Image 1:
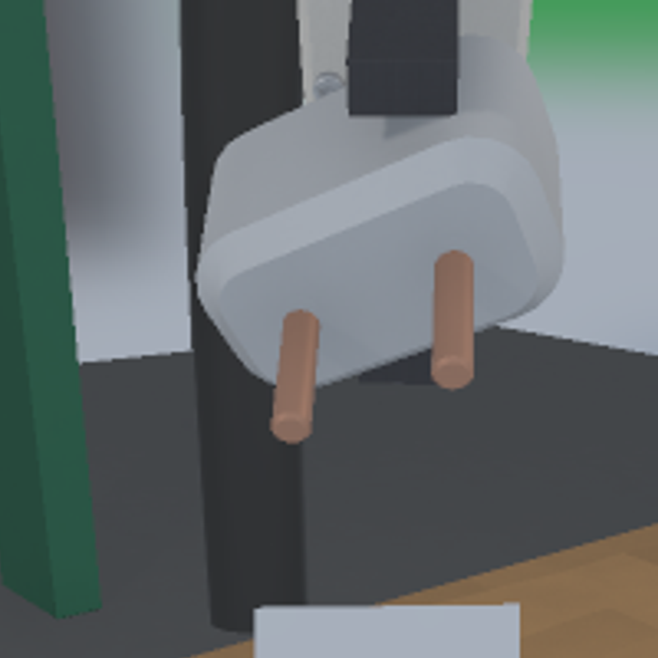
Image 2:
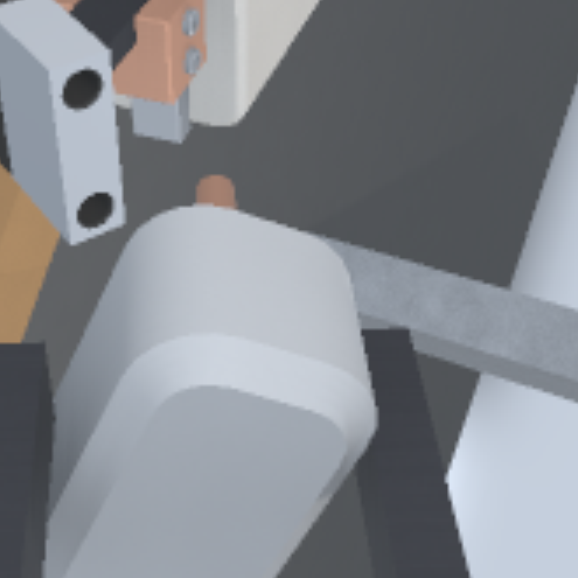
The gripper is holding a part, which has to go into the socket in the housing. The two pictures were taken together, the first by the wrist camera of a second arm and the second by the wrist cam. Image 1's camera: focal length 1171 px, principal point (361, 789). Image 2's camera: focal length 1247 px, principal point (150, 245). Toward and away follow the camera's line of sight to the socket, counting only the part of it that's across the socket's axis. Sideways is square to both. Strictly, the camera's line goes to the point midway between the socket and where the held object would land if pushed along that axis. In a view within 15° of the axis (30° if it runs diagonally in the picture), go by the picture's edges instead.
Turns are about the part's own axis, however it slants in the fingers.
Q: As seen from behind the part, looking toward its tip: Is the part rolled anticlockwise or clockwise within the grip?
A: clockwise

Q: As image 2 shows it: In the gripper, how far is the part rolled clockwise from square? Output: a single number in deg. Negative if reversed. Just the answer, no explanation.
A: +24

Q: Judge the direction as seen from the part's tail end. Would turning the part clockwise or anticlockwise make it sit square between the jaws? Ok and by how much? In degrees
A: anticlockwise, 24°

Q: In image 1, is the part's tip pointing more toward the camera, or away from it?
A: toward

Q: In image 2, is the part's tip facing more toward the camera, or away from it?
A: away
